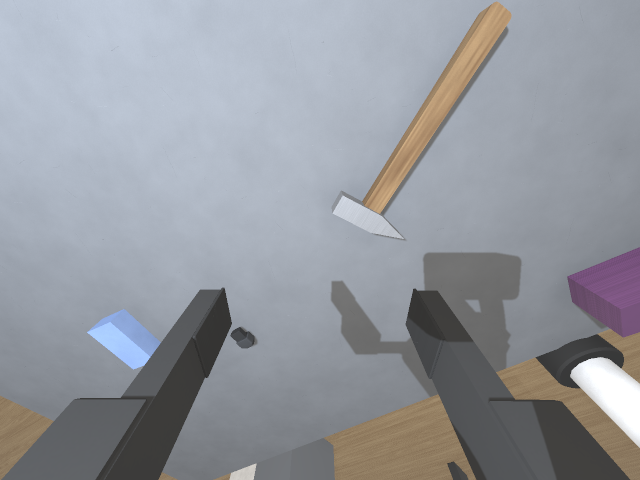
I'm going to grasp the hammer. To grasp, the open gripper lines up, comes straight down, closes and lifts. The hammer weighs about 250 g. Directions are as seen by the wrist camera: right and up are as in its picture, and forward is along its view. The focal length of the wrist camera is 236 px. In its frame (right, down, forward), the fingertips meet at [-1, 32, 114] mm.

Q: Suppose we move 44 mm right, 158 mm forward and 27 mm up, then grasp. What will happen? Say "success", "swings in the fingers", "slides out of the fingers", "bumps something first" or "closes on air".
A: closes on air

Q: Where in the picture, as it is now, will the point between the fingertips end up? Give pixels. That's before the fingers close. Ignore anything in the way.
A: [357, 244]
